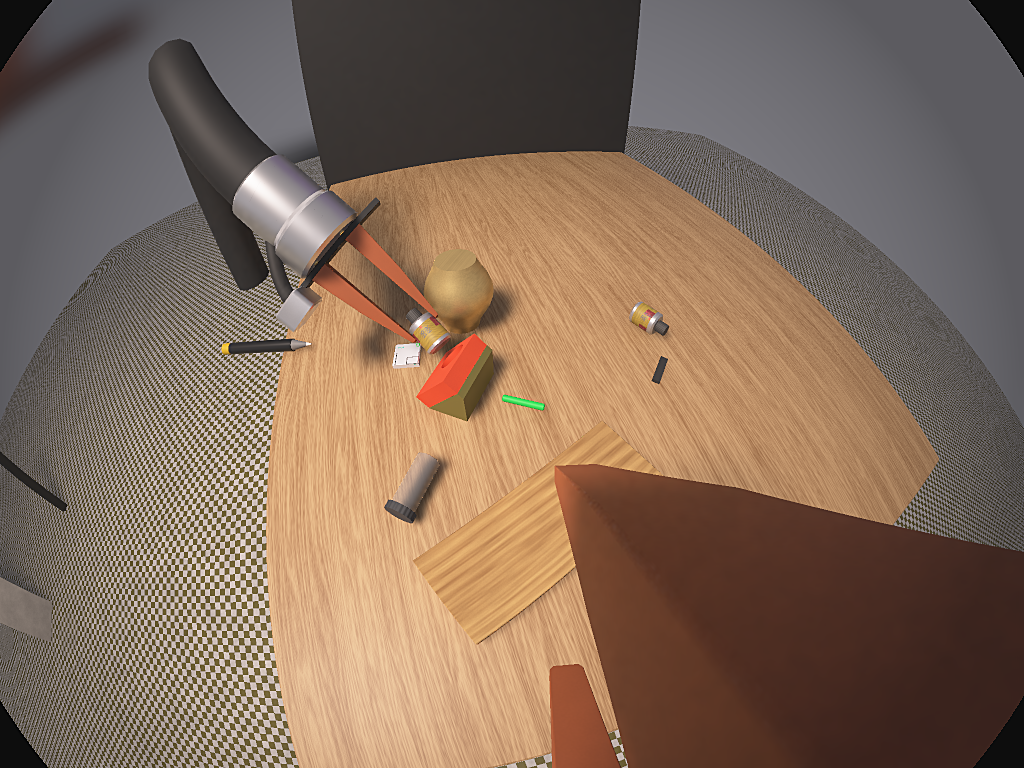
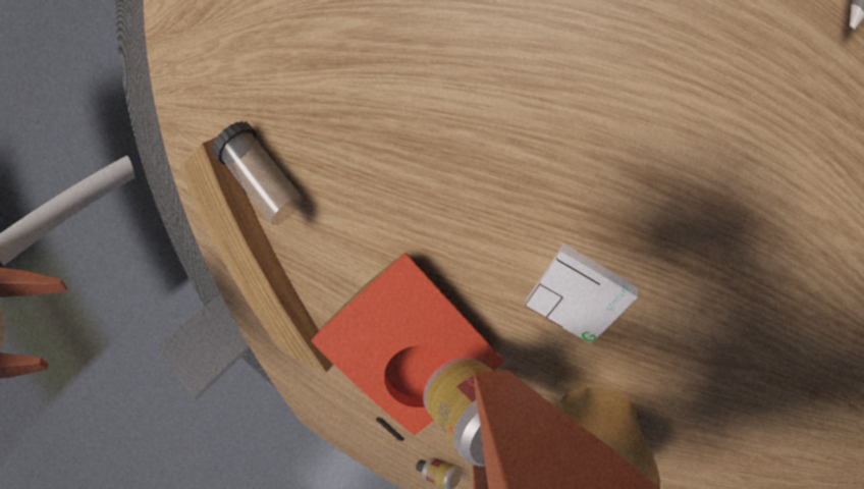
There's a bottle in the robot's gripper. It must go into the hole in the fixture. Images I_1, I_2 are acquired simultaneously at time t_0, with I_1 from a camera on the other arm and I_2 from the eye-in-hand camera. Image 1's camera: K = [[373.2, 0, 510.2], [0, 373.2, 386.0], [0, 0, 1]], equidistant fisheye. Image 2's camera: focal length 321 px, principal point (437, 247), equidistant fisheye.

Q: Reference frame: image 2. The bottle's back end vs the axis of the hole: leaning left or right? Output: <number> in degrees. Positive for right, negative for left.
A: 16
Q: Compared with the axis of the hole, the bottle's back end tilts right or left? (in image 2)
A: Right
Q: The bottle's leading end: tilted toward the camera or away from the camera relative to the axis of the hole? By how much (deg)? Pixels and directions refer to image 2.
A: Toward, 8°
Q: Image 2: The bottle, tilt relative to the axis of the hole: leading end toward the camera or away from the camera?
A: Toward
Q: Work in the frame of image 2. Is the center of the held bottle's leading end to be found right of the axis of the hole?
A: Yes
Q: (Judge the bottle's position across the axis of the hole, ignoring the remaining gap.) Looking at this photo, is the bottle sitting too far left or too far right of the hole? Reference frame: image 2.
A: It's sitting too far right.
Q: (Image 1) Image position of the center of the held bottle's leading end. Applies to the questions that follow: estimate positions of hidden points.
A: (441, 345)
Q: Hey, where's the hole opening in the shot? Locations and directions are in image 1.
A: (452, 356)
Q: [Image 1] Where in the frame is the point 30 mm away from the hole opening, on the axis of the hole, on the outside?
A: (428, 334)
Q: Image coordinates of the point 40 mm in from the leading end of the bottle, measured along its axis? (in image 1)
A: (414, 315)
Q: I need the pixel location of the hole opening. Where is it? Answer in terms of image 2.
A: (419, 377)
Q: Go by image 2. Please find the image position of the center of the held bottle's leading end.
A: (455, 387)
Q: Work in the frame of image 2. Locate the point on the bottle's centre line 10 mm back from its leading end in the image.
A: (468, 400)
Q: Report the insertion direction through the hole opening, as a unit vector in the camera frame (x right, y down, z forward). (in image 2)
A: [-0.11, -0.04, 0.99]
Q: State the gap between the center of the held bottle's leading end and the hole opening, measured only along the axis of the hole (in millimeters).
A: 12 mm
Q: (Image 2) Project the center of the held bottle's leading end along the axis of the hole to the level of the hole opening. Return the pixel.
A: (450, 375)
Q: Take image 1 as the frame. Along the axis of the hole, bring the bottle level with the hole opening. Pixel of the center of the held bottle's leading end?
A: (450, 354)
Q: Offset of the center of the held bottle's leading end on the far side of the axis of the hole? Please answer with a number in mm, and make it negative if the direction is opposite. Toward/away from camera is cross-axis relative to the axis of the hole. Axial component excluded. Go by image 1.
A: 13
